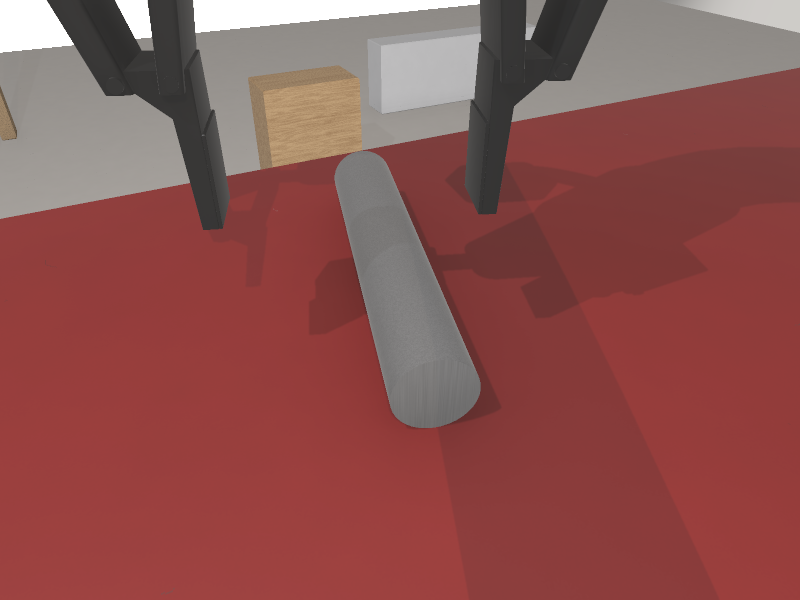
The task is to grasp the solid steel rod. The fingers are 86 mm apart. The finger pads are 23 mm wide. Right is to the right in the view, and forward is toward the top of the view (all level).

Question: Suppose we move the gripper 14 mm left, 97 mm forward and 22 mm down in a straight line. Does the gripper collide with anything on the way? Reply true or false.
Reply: false
